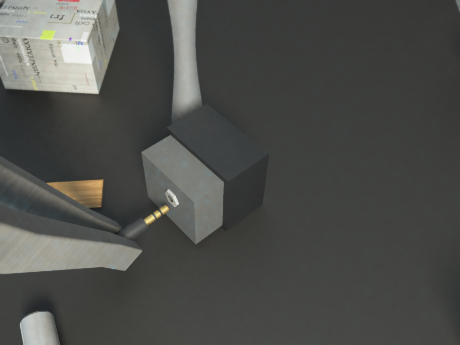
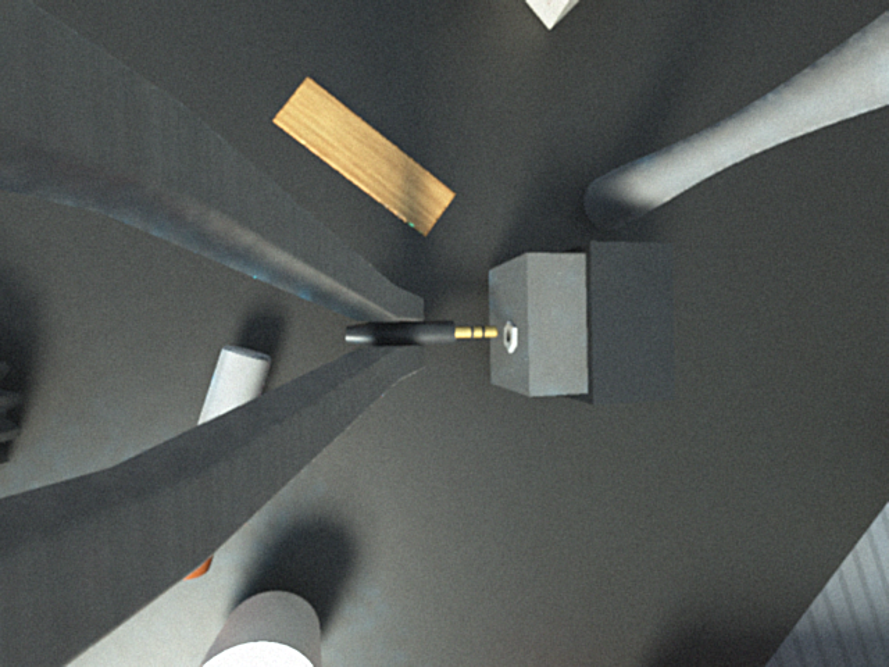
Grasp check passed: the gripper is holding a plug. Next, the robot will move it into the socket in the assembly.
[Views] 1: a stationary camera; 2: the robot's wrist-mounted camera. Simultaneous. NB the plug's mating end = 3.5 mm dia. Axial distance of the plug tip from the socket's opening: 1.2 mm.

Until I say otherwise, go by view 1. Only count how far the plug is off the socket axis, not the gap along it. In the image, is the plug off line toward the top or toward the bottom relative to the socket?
Toward the bottom
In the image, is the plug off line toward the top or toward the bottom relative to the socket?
Toward the bottom
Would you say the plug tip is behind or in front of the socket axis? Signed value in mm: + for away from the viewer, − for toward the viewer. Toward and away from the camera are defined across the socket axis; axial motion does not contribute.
6.9
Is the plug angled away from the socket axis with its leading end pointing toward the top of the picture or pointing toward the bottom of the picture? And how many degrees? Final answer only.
0°
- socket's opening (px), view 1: x=170, y=198
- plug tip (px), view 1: x=167, y=207
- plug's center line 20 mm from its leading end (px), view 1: x=133, y=230
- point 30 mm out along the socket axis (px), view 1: x=117, y=234
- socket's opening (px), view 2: x=508, y=336
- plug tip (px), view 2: x=496, y=331
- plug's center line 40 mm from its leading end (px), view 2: x=366, y=334
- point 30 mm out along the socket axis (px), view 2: x=408, y=338
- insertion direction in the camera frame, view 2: [0.97, -0.03, 0.22]
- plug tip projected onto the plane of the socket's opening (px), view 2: x=500, y=331
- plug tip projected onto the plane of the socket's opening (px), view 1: x=169, y=206
